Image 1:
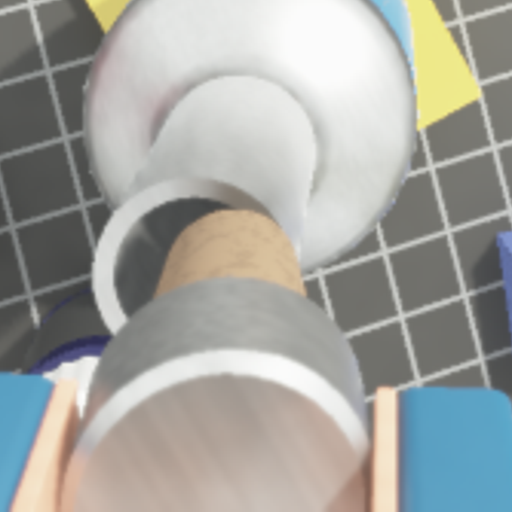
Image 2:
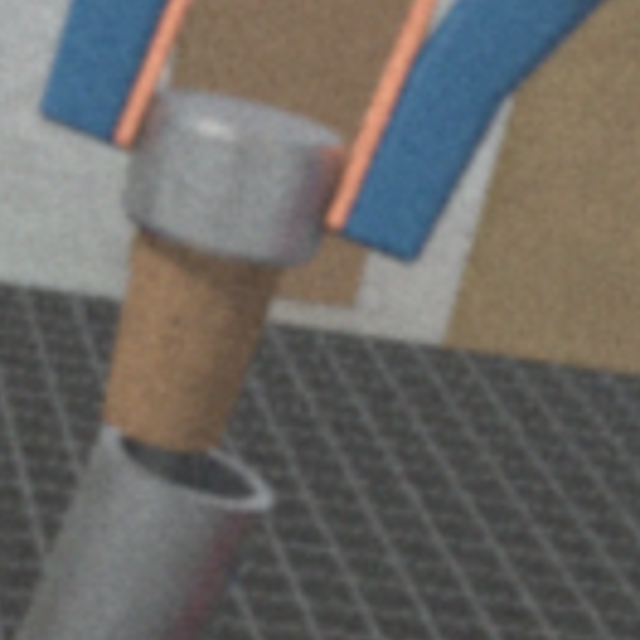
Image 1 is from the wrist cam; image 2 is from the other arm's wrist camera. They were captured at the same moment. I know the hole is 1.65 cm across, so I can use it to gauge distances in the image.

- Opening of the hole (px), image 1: (193, 275)
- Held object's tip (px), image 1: (231, 274)
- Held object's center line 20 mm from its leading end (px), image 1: (226, 388)
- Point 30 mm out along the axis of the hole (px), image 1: (127, 458)
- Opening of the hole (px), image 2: (187, 465)
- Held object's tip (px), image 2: (160, 428)
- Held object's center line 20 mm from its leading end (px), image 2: (209, 255)
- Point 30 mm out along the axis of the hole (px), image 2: (292, 217)
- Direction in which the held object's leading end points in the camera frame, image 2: [-0.22, 0.90, 0.36]
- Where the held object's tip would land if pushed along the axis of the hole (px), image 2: (149, 455)
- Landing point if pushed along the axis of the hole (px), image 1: (236, 258)

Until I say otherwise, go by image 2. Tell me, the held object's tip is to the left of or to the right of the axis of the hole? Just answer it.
Left

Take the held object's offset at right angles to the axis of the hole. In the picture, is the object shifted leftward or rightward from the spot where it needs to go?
It's shifted leftward.

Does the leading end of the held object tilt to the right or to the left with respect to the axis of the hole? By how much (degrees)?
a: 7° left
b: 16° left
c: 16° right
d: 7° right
d

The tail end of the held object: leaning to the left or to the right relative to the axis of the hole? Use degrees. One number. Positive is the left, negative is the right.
7

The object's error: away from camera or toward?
Toward the camera.
